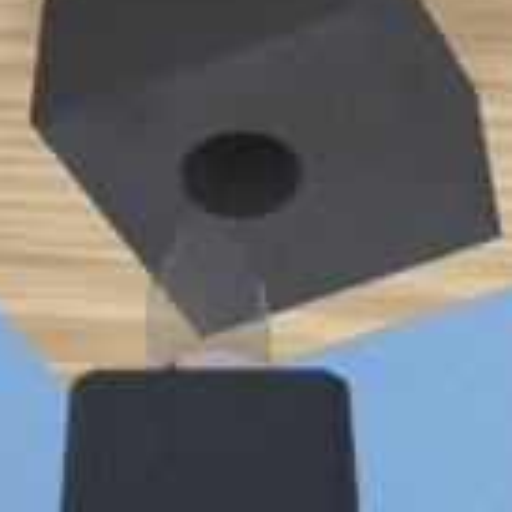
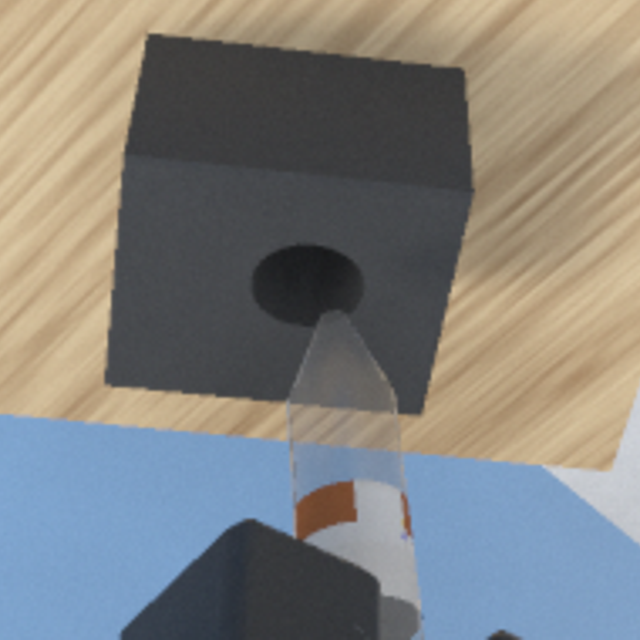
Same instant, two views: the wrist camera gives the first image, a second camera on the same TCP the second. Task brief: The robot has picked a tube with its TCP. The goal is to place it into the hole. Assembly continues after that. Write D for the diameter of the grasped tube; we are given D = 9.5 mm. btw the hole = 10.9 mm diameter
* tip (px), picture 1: x=201, y=226
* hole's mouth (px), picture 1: x=241, y=175
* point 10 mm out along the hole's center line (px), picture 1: x=243, y=270
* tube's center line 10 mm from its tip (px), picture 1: x=207, y=313
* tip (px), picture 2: x=333, y=318
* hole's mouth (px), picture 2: x=307, y=286
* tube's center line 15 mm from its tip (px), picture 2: x=347, y=471
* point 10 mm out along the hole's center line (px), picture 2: x=303, y=370
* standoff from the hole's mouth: 6.1 mm
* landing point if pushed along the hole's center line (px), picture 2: x=334, y=268
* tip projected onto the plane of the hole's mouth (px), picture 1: x=201, y=169

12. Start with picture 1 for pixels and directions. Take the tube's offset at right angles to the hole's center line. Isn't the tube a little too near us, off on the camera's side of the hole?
Yes

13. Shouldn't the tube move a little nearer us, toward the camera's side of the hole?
No

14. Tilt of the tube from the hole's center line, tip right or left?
left

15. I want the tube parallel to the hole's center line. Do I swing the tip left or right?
right

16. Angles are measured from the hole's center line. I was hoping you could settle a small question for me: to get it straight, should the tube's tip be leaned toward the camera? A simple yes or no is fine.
Yes

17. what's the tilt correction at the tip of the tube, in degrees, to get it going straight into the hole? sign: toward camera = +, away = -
+9°

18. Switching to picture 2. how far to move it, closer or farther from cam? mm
farther, 2.5 mm

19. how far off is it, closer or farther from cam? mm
closer, 2.5 mm
